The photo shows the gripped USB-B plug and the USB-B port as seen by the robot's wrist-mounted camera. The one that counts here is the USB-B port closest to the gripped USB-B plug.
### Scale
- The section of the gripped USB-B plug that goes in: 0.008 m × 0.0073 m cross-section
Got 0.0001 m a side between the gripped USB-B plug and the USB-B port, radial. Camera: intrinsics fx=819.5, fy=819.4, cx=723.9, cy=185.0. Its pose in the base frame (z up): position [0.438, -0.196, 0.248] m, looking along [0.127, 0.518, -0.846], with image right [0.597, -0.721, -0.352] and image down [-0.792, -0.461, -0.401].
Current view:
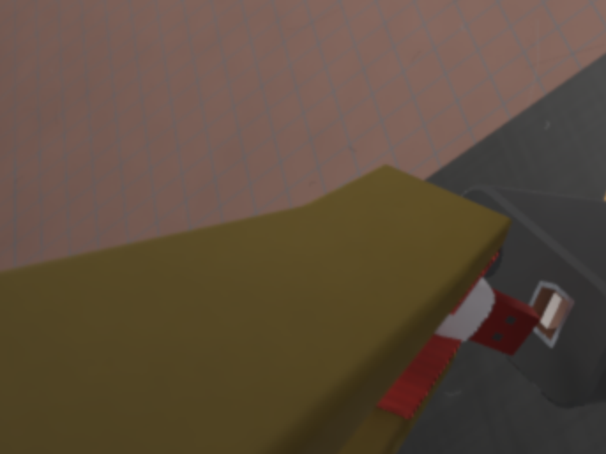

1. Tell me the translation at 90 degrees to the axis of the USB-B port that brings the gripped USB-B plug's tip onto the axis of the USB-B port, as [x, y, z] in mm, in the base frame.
[1.7, 1.9, 0.6]
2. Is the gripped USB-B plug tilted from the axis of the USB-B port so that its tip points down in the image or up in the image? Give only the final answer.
down
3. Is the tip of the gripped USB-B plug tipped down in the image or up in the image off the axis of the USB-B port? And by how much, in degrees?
down, 20°
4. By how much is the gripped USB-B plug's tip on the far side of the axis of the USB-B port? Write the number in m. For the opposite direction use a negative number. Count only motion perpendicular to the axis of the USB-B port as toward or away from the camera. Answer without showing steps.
-0.0006
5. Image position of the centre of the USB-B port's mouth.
[547, 310]
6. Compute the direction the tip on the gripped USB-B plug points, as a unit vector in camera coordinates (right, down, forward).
[0.52, 0.43, 0.74]
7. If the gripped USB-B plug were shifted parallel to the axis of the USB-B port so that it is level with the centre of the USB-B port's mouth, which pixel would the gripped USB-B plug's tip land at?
[550, 324]
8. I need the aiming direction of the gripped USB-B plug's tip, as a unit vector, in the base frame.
[0.07, -0.19, -0.98]
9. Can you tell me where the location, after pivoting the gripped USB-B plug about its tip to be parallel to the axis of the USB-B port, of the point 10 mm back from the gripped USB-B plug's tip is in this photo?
[473, 329]
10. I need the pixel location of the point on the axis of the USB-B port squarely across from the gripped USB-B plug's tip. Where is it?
[516, 311]
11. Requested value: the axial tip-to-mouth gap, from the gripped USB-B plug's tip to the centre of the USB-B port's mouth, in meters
0.0076 m
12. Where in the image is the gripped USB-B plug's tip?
[518, 326]
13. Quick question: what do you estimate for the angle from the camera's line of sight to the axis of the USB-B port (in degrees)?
45°
